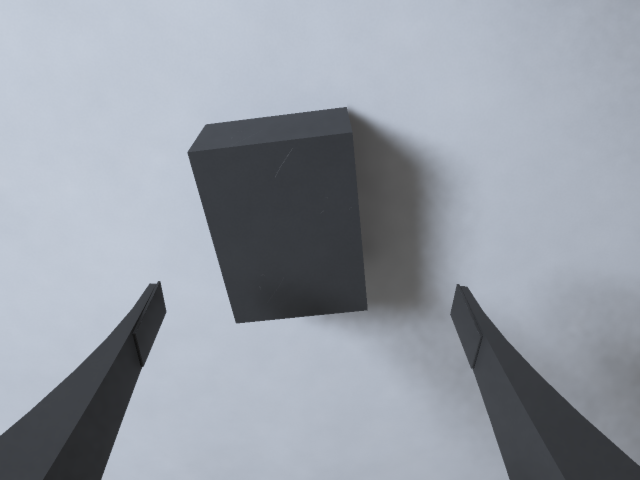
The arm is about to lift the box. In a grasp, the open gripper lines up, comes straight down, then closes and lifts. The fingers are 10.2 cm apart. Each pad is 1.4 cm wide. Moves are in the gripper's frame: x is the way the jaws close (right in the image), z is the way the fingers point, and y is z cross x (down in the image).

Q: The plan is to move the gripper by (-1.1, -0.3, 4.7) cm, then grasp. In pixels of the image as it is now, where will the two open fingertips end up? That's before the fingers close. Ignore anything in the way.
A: (166, 224) and (400, 227)

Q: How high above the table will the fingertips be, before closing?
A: 1.6 cm

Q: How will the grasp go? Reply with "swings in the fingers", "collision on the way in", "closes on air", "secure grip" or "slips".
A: secure grip

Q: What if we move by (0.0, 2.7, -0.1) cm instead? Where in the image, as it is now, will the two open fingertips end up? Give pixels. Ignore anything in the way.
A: (174, 353) and (441, 354)

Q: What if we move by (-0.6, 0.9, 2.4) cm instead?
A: (169, 276) and (420, 278)
